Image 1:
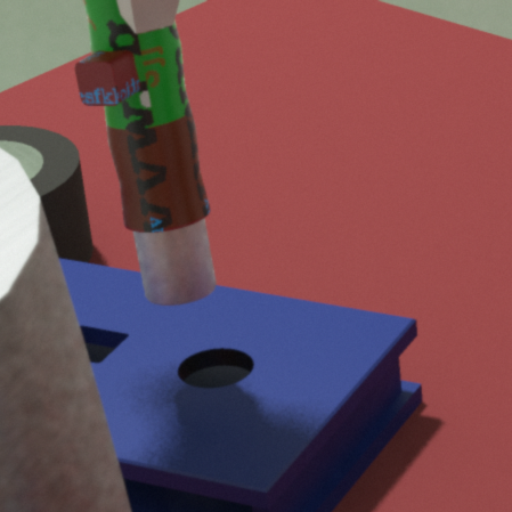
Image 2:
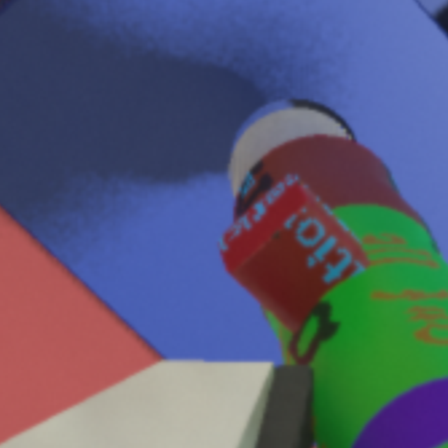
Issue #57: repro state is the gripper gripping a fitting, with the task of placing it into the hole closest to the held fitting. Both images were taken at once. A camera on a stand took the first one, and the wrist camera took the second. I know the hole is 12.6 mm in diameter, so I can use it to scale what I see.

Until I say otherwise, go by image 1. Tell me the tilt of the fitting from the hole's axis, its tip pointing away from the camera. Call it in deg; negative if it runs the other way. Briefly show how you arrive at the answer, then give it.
If it were straight, the fitting would be seen about 61° from end-on
It's seen about 69° from end-on
Its back end leans 69 - 61 = 8° farther from the camera, so its tip points closer to the camera
Answer: -8
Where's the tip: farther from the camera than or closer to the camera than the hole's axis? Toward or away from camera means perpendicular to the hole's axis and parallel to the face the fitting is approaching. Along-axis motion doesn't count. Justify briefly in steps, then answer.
Image 1: tip at (181, 292), hole at (215, 367)
Image 2: tip at (293, 169), hole at (296, 160)
Let g be the gap along the axis, d the offset away from image 1's camera, and s the offset to the right in image 1
s ≈ -3.9 mm
In image 1 it looks 12.7 mm out along the axis: 0.86 g + 0.51 d = 12.7
In image 2 it looks -0.2 mm across the axis (right is positive): 0.96 d - 0.28 s = -0.2
Solving: g = 15.6 mm, d = -1.3 mm
Answer: closer
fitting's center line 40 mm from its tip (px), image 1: (136, 51)
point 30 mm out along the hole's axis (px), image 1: (194, 204)
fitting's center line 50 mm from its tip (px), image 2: (420, 413)
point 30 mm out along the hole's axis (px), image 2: (299, 273)
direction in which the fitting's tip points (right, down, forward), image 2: [-0.28, -0.37, 0.88]
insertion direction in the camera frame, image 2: [-0.14, -0.39, 0.91]
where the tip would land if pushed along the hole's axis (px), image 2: (292, 119)
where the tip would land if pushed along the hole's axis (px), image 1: (192, 375)
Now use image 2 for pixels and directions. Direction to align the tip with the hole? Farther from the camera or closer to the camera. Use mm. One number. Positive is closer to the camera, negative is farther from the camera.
-4.1
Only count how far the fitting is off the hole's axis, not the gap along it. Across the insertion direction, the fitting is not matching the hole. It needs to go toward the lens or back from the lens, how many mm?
Back from the lens, 4.1 mm.
